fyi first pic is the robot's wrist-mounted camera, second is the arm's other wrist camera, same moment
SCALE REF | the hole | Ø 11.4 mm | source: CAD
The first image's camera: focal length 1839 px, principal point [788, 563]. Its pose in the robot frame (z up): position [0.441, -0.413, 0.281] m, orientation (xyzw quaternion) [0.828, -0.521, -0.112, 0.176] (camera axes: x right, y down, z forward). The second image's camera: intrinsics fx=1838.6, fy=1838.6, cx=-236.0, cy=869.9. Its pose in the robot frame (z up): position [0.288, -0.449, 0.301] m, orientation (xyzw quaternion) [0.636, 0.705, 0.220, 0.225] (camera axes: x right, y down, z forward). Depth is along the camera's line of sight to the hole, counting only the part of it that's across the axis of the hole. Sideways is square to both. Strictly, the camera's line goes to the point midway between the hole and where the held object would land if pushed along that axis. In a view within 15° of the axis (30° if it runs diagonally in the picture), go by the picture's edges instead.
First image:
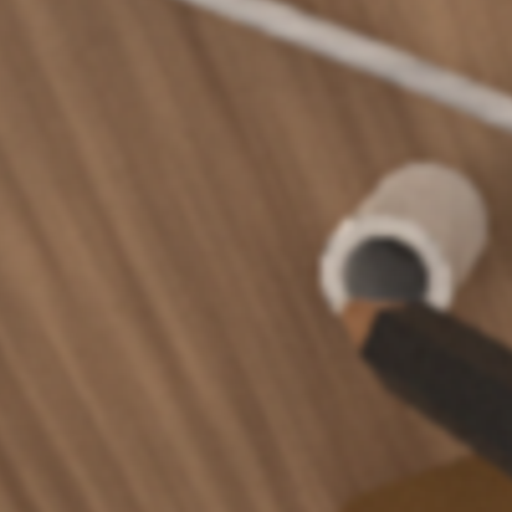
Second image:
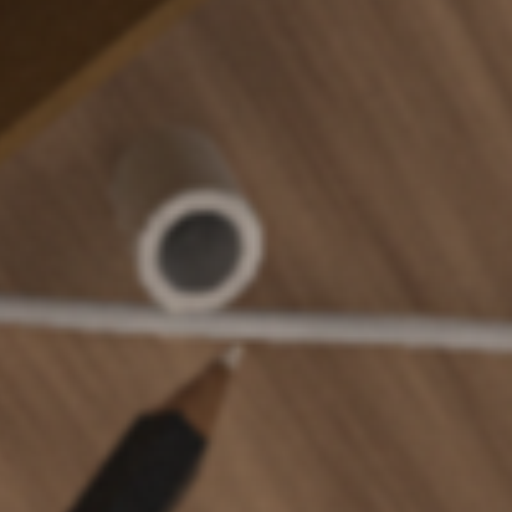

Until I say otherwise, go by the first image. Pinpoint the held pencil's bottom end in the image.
[339, 303]
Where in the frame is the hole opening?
[386, 278]
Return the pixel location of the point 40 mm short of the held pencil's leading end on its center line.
[472, 386]
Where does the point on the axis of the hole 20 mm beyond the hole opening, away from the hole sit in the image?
[351, 324]
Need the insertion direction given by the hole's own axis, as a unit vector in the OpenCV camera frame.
[0.00, -0.41, 0.91]
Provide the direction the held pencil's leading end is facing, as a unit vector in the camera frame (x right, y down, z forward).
[-0.52, -0.31, 0.80]
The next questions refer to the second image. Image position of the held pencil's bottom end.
[236, 347]
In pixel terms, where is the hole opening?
[199, 252]
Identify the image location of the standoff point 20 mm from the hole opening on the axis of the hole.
[224, 305]
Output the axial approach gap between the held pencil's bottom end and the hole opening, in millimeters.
25 mm
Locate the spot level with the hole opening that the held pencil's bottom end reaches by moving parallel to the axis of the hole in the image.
[205, 279]
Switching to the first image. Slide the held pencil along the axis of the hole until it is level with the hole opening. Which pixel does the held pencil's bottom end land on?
[383, 249]
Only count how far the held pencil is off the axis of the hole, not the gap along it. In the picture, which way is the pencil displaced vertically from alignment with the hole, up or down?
Up
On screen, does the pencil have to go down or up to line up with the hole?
Down
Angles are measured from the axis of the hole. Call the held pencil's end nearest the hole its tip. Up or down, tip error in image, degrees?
Down 2°
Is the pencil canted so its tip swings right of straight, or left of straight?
Left
